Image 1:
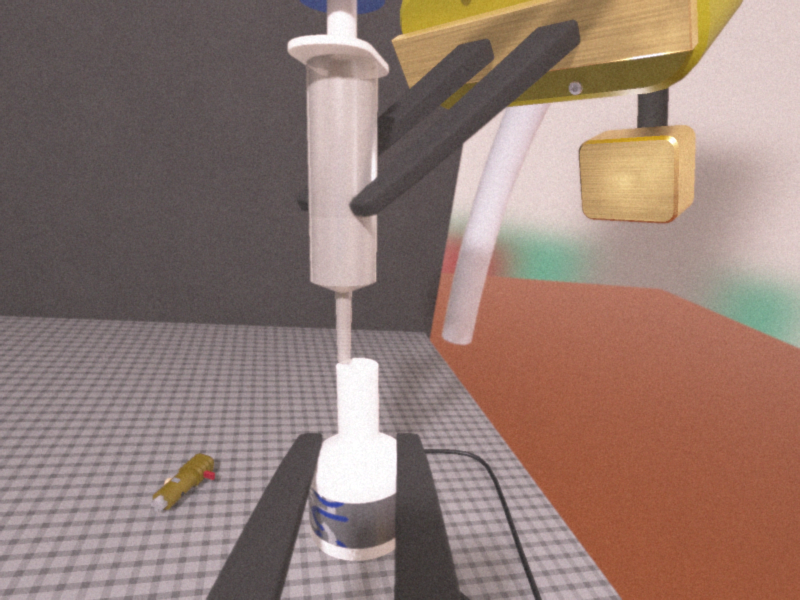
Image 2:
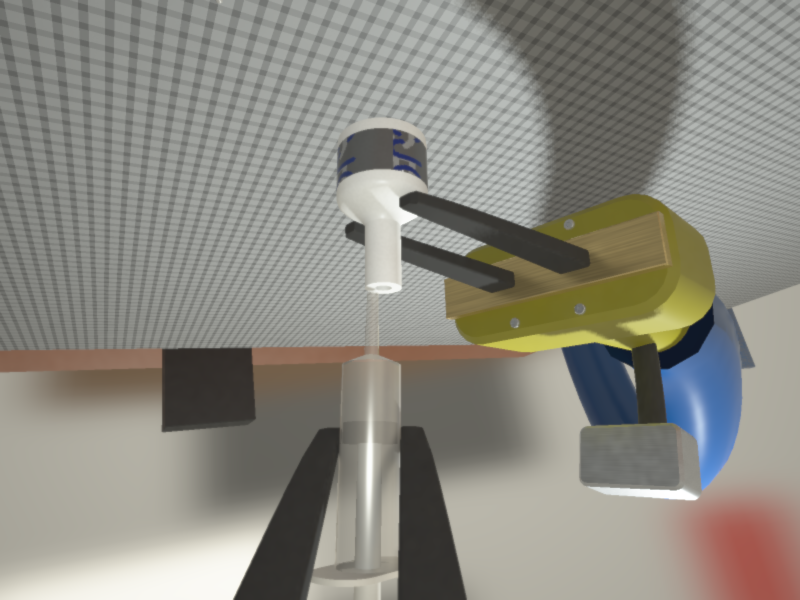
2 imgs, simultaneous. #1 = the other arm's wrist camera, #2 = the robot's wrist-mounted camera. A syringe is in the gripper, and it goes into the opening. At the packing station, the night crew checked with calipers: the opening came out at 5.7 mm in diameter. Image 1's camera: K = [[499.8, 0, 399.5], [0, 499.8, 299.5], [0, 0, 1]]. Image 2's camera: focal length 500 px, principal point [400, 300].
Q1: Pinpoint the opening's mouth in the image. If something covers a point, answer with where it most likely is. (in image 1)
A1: [357, 365]

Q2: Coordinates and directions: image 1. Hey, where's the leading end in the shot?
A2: [344, 361]

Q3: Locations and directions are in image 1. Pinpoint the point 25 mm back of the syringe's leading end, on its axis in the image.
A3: [343, 276]

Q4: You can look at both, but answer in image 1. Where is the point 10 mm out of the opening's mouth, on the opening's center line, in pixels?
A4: [356, 333]

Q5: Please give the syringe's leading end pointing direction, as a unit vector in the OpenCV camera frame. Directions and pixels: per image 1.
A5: [-0.02, 0.98, 0.21]

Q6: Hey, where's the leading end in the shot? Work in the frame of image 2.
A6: [372, 293]

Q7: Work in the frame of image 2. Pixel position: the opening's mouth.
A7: [383, 288]

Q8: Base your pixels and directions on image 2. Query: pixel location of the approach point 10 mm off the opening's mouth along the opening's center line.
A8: [383, 317]

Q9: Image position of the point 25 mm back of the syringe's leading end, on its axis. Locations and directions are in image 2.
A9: [371, 368]

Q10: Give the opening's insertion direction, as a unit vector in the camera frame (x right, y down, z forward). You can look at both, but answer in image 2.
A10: [-0.02, -0.96, 0.28]

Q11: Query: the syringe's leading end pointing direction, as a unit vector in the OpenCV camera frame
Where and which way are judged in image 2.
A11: [0.00, -0.95, 0.31]

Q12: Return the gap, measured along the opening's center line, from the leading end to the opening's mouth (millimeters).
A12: 1.0

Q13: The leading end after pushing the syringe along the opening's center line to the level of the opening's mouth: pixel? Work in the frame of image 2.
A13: [372, 290]

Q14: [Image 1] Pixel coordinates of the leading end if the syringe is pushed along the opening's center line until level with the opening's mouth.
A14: [344, 364]

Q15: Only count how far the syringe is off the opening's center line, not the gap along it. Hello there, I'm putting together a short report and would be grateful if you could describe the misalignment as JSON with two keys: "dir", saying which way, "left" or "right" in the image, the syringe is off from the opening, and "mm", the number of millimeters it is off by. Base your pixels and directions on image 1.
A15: {"dir": "left", "mm": 3.8}

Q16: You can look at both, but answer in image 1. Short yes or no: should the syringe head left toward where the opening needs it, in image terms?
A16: No

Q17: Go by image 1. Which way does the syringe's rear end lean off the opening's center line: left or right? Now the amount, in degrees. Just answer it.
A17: 1.0 degrees right

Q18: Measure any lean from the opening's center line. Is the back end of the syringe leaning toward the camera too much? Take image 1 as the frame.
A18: No

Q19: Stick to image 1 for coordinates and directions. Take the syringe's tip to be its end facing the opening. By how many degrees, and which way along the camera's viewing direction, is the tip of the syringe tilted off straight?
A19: 2.1° toward the camera

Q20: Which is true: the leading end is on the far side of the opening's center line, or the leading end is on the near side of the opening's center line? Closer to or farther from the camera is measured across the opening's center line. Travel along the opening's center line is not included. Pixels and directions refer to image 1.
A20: Far side

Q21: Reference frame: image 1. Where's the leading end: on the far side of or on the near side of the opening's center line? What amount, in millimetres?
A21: 1.5 mm to the far side

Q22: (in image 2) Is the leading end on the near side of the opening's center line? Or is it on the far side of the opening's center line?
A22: Far side

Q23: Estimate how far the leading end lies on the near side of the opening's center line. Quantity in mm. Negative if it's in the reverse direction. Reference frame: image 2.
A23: -2.2
